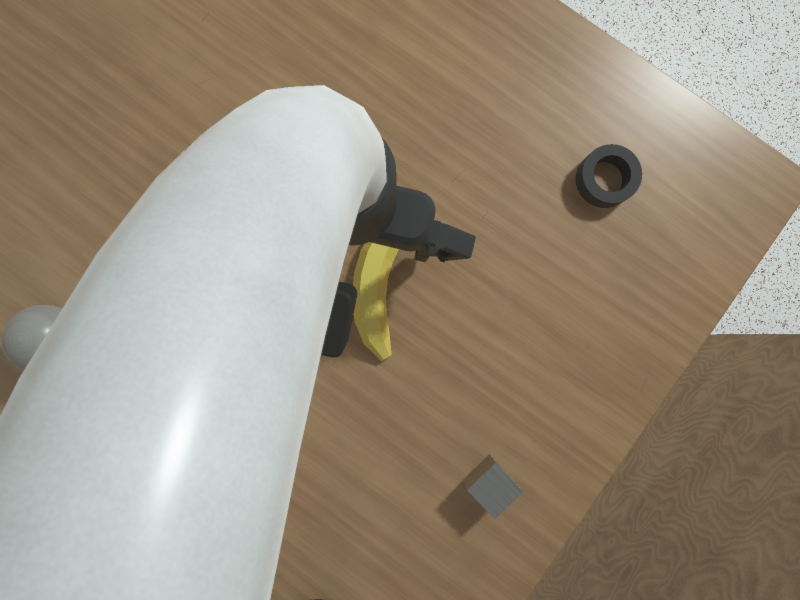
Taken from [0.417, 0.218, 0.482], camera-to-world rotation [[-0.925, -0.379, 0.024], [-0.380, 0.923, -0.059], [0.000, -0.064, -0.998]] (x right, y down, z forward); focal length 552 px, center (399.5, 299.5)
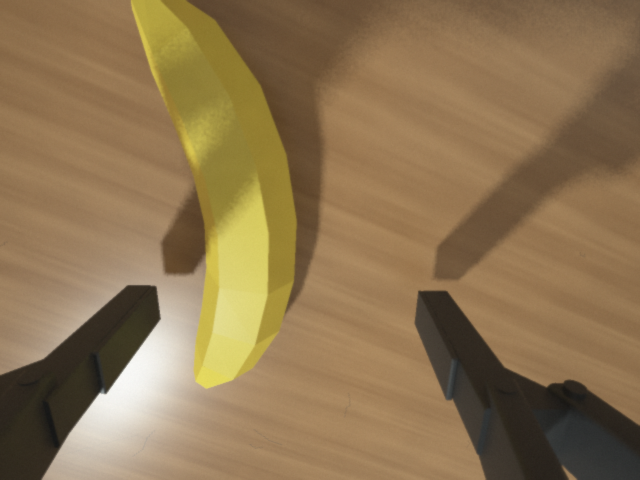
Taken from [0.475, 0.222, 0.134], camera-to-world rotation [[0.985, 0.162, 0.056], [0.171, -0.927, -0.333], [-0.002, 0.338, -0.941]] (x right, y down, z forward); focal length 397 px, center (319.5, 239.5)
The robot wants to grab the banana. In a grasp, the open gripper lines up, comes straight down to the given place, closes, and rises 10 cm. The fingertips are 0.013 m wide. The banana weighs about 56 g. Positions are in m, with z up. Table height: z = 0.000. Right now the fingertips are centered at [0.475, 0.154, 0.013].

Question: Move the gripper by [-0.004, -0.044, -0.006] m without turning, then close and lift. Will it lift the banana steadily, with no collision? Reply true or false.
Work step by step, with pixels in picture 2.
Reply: Open fingertips: [150, 391] and [374, 395]
Their height above the table: 0.007 m
Way in: clear.
The fingers overlap it by 0.005 m from their tips.
They meet a corner or a slope.
That's too steep for friction to hold.
Answer: false
